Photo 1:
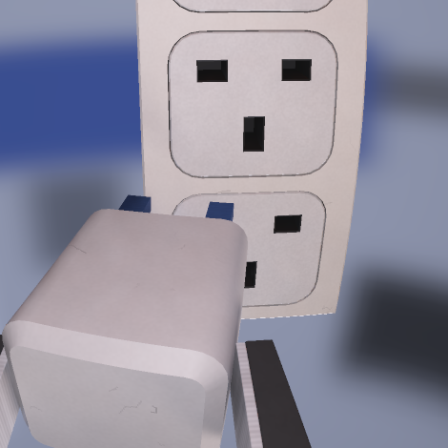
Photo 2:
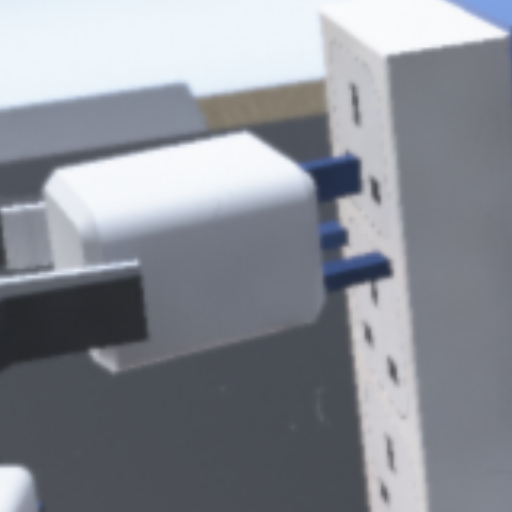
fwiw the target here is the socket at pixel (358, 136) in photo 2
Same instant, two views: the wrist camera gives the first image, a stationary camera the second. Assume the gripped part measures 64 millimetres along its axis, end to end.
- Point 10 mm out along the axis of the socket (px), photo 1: (252, 272)
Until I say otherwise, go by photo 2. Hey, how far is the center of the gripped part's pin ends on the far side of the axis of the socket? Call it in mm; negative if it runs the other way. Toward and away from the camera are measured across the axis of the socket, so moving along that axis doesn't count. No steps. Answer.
-16
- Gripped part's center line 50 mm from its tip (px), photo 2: (137, 256)
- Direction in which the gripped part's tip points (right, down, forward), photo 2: [0.91, -0.19, 0.36]
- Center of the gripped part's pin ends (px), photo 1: (180, 236)
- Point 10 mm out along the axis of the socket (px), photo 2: (315, 144)
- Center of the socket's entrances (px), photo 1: (248, 254)
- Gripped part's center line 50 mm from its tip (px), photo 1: (129, 364)
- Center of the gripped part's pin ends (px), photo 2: (361, 206)
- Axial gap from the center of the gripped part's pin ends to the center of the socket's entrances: 5 mm
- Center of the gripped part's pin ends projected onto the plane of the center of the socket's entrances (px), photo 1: (180, 226)
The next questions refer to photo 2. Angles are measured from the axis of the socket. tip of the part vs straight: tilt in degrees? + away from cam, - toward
+10.0°
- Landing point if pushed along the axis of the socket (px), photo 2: (385, 201)
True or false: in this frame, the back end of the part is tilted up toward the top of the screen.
False
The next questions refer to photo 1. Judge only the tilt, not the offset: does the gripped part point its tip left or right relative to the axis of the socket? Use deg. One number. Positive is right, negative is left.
10.3
